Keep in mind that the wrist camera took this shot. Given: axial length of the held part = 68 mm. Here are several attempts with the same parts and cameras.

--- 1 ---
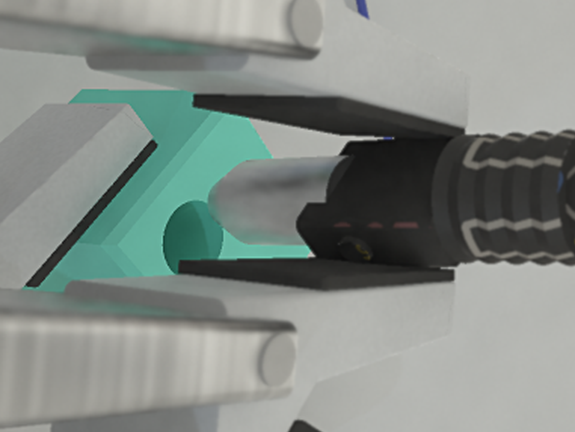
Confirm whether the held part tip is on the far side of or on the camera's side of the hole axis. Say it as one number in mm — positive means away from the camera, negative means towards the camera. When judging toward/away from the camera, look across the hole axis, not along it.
-6.0
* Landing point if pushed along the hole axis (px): [168, 198]

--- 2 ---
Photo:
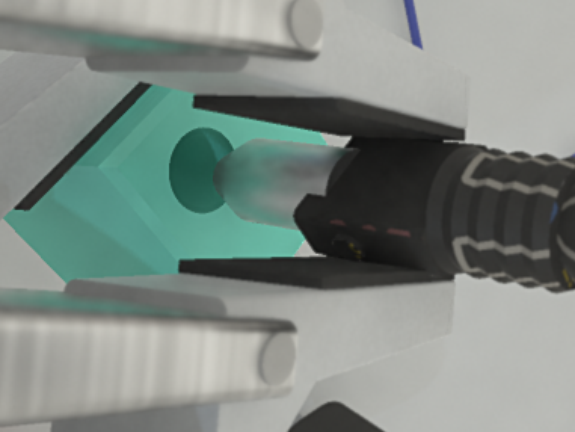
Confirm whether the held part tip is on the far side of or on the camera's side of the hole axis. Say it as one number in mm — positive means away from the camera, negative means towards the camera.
+3.8
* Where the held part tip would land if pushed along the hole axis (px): [225, 175]

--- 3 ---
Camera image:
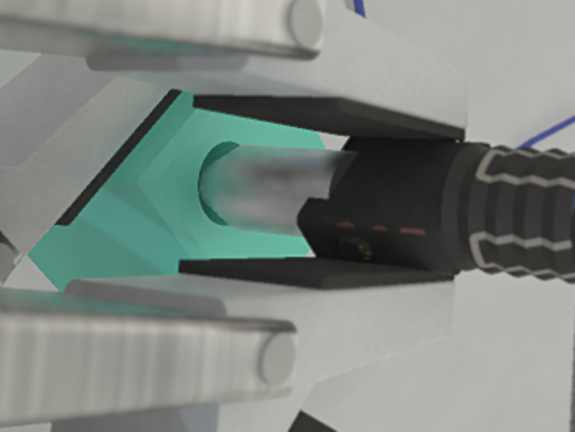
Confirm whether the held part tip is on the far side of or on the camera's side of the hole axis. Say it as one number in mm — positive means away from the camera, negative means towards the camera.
-2.7
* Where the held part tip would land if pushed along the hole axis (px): [214, 184]

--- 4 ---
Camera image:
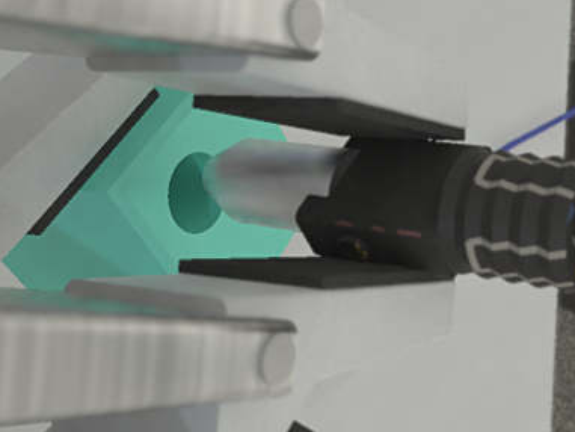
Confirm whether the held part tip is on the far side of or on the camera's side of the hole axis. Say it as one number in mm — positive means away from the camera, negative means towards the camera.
-3.7
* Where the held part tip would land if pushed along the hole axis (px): [181, 173]

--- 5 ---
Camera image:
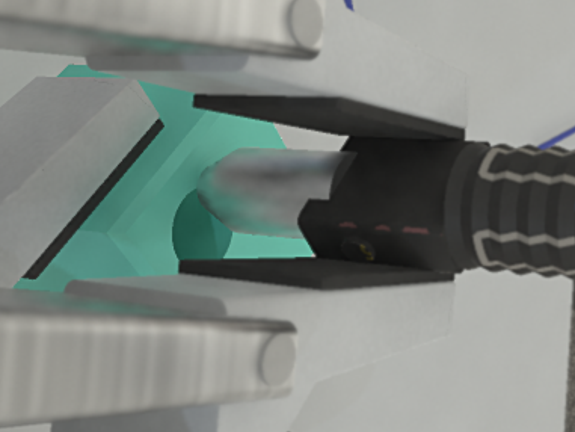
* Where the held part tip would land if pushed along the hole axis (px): [207, 187]

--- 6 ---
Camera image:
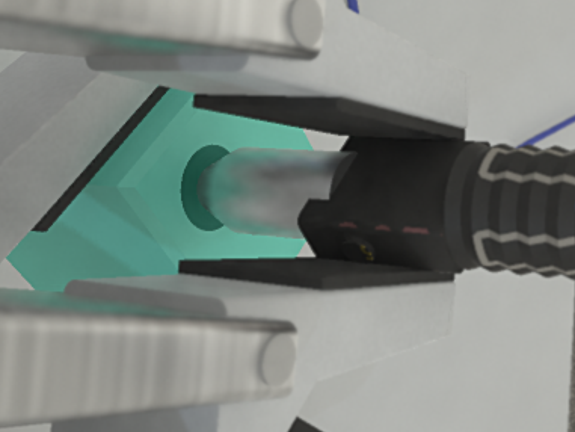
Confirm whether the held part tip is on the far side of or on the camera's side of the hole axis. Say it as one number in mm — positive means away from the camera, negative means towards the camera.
0.0
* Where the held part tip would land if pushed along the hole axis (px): [212, 187]
